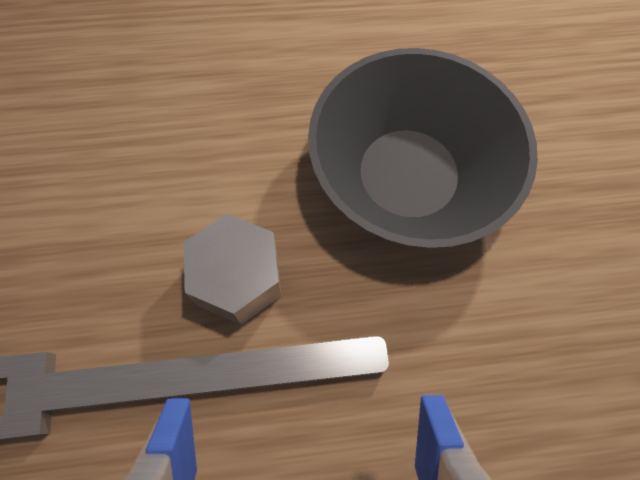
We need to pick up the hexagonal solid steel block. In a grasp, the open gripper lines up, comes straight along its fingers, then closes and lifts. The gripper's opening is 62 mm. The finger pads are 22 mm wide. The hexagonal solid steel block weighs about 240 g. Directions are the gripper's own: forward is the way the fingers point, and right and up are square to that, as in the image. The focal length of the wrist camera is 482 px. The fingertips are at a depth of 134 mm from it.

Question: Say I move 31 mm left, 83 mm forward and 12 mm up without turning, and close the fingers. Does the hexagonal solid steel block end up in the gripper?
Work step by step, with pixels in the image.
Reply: Open fingertips: (160, 275) and (305, 274)
Their height above the table: 16 mm
Way in: clear.
The fingers overlap it by 18 mm from their tips.
Width at the pads: 39 mm
Once gripped, the pads press on it head-on.
Weight: about 240 g
Center of mass: (234, 270)
The pads can hold that.
Answer: Yes.
